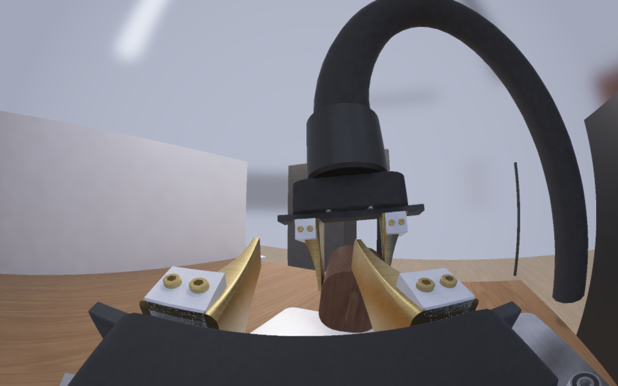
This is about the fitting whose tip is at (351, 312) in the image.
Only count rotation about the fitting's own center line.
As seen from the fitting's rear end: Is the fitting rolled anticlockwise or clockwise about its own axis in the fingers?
anticlockwise
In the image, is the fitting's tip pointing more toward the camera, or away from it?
toward
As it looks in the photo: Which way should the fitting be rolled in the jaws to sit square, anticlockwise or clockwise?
anticlockwise
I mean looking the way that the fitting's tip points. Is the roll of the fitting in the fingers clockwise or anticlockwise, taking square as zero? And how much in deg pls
anticlockwise, 11.3 deg
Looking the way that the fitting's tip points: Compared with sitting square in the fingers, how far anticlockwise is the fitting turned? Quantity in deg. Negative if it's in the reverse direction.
11.3
